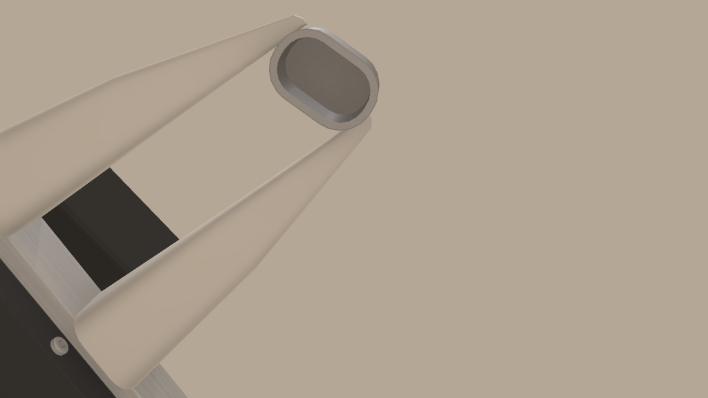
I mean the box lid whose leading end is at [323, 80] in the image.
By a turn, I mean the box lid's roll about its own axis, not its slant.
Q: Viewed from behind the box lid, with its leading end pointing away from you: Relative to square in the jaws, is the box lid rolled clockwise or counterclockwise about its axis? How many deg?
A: Clockwise, 19.7 degrees

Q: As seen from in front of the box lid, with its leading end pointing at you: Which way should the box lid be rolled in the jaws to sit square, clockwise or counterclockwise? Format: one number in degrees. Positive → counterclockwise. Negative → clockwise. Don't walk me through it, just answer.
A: -19.7
